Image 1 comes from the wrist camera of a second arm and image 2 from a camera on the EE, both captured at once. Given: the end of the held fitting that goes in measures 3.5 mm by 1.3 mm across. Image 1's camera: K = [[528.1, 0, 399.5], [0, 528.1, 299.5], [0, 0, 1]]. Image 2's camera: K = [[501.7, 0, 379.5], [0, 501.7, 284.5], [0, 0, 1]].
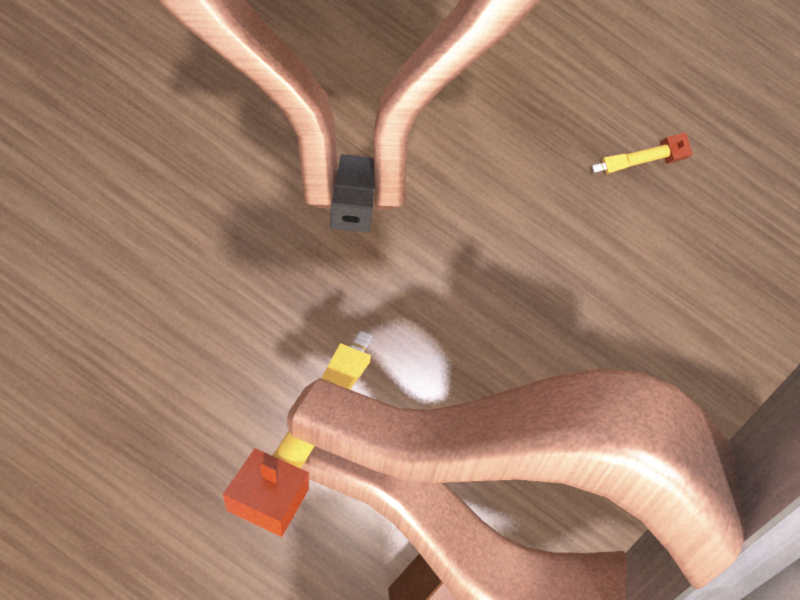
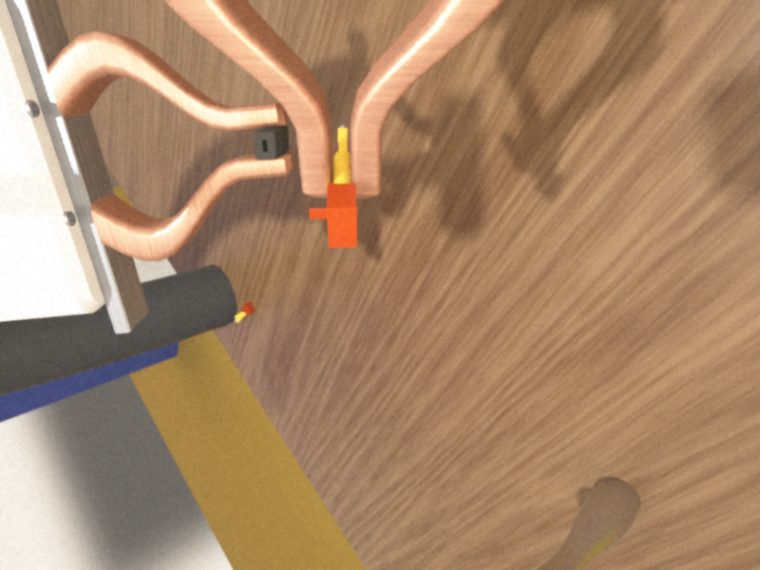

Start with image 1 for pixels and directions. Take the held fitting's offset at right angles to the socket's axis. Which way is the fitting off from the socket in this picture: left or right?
right
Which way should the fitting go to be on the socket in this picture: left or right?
left
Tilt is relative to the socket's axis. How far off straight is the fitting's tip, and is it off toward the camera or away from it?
4°, toward the camera
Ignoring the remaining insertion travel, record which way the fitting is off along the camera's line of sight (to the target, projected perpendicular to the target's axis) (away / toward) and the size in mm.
Away, 24.7 mm
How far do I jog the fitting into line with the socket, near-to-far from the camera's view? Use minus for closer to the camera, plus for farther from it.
-24.7 mm
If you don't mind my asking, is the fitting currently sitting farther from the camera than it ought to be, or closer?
farther
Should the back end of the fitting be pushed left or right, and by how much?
Right, 21°
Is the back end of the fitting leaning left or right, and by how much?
Left, 21°
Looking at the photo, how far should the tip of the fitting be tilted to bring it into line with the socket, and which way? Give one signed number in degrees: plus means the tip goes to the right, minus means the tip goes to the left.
-21°
